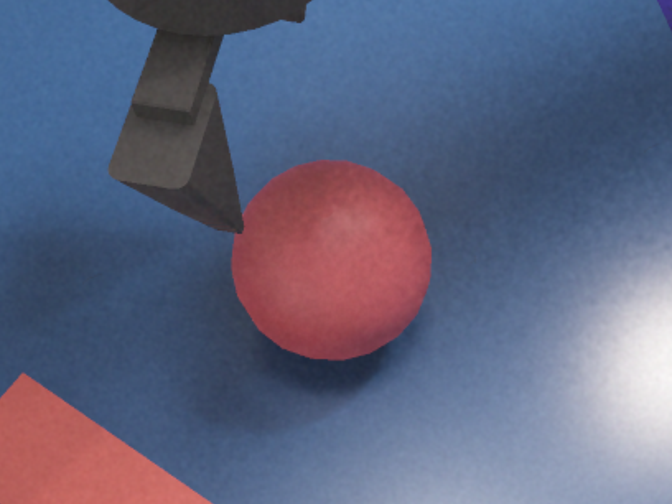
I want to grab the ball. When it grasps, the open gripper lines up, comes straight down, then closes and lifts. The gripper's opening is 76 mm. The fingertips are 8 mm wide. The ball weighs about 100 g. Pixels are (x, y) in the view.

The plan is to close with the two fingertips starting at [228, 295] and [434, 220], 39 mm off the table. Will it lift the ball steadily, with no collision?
Yes
